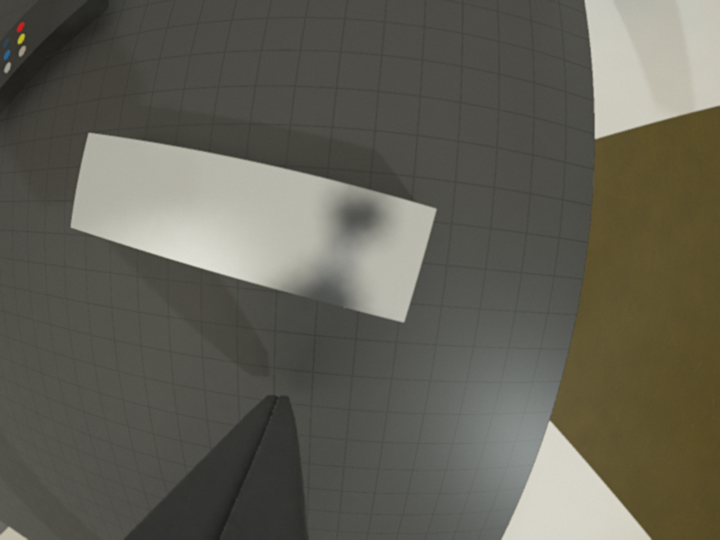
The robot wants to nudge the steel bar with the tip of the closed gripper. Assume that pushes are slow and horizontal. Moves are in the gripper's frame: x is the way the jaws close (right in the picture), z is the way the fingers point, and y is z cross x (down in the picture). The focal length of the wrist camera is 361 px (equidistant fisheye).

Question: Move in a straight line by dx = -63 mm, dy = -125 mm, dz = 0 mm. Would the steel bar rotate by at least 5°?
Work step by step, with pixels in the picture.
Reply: The push goes from [279, 406] to [137, 134].
In the picture, it goes mostly up.
The center of mass is at [233, 214].
The push's line passes left of the center of mass.
Pushing up, left of the center of mass, turns it clockwise.
Answer: Yes

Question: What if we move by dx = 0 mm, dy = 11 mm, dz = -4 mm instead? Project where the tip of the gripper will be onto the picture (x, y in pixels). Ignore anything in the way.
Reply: [280, 431]

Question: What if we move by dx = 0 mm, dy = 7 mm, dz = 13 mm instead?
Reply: [286, 405]
